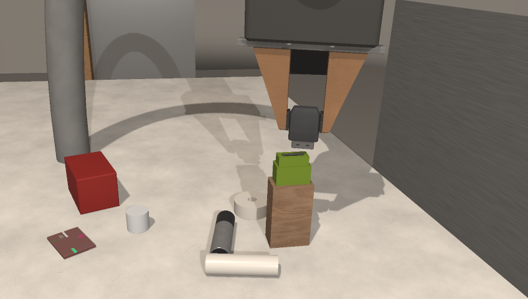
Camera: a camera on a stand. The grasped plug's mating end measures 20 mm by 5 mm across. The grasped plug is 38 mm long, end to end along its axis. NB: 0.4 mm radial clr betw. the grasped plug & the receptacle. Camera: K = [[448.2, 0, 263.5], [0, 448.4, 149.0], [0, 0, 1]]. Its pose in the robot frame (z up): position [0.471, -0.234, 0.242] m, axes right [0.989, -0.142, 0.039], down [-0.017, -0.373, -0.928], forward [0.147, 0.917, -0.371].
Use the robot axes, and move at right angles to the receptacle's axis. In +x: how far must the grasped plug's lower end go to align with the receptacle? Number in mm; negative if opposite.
-8.5
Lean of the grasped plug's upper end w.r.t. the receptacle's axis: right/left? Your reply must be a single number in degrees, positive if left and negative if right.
0
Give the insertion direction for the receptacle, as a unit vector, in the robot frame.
[0.00, 0.00, -1.00]
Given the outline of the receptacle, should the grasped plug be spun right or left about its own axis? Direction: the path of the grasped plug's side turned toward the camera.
Right
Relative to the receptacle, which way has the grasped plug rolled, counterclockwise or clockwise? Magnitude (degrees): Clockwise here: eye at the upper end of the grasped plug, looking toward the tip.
17 degrees clockwise
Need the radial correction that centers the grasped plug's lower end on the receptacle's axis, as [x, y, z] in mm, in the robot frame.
[-8.5, -0.3, 0.0]
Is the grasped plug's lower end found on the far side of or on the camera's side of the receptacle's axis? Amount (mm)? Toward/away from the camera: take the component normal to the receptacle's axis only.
Unclear from this view: probably between 7.0 mm to the camera's side and 4.0 mm to the far side. A closer look or another angle would help.
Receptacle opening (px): (292, 154)
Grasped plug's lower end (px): (302, 147)
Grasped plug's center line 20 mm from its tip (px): (304, 126)
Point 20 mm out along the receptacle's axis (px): (294, 133)
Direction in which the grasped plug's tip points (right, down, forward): [-0.04, 0.93, 0.37]
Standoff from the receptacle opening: 6.1 mm
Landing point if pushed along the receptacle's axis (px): (301, 154)
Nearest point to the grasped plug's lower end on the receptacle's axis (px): (293, 148)
